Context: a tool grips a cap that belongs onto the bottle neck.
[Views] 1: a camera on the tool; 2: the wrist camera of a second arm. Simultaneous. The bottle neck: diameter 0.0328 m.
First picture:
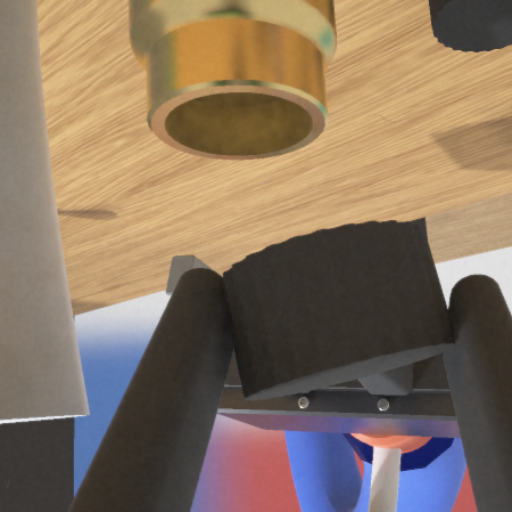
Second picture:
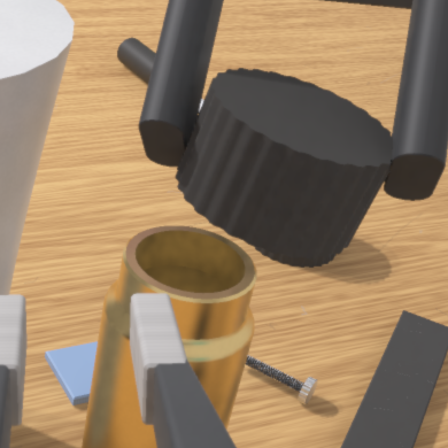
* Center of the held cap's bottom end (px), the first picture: x=323, y=261
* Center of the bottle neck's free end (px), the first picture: x=240, y=127
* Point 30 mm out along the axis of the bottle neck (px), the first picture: x=248, y=287
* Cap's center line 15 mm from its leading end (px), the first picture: x=343, y=337
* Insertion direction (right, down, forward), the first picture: [-0.08, -0.98, 0.20]
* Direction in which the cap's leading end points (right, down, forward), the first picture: [-0.25, -0.94, 0.23]
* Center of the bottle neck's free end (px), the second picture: x=190, y=260
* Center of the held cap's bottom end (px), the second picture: x=262, y=202
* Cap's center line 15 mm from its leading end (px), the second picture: x=291, y=142
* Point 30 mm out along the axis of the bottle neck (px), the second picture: x=213, y=149
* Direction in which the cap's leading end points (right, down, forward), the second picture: [-0.26, 0.79, 0.56]
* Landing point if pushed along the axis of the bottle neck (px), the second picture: x=239, y=293
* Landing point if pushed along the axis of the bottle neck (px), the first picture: x=314, y=140
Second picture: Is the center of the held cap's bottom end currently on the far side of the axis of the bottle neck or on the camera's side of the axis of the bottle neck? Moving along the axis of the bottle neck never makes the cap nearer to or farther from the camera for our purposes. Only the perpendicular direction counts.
Camera's side
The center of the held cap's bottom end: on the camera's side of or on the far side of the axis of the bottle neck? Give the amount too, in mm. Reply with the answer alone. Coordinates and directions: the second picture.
9.2 mm to the camera's side
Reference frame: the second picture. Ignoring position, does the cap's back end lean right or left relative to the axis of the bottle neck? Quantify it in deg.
10 deg right
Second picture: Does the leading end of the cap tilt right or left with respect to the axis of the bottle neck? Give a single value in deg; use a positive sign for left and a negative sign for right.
+10
